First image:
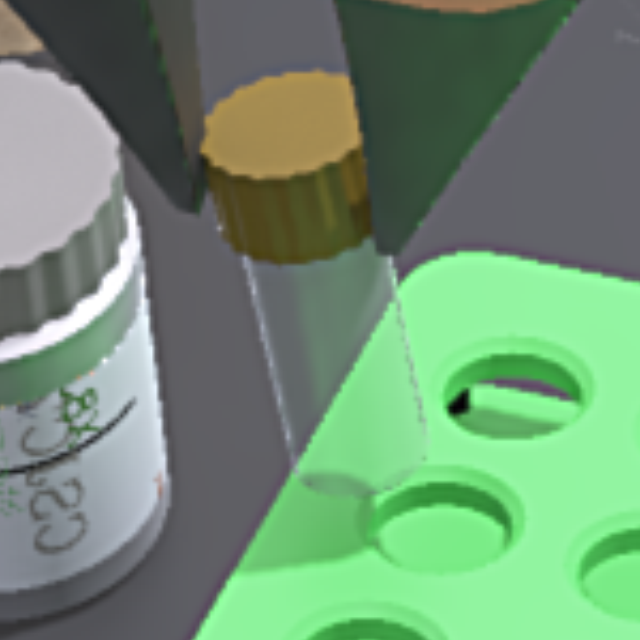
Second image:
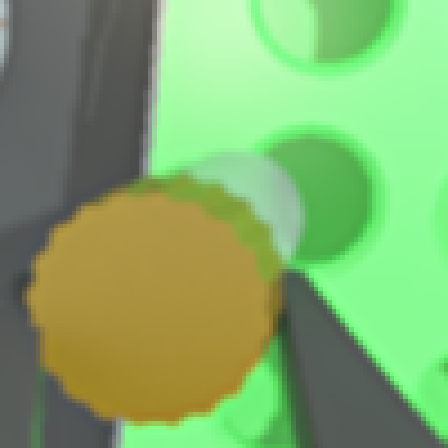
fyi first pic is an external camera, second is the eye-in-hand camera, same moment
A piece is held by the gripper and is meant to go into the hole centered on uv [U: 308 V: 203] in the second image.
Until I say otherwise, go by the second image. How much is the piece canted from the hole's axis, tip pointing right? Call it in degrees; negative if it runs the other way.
9

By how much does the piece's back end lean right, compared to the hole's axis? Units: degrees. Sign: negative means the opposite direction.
-9

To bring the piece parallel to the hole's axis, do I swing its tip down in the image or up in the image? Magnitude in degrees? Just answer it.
Down, 1 degree

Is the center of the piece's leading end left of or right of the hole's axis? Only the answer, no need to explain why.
Left

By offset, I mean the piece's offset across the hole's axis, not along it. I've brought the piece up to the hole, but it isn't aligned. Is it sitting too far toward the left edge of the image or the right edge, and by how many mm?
The left edge, 10.0 mm
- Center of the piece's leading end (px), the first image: (362, 458)
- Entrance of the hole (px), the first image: (440, 519)
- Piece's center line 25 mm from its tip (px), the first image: (327, 301)
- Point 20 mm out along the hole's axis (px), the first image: (438, 397)
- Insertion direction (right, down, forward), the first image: [0.03, 0.75, 0.66]
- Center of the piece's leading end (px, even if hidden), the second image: (234, 216)
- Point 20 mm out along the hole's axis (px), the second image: (319, 228)
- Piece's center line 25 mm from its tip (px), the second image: (200, 254)
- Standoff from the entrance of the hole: 8.4 mm
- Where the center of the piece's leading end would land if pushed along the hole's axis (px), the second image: (233, 206)
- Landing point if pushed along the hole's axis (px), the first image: (364, 508)
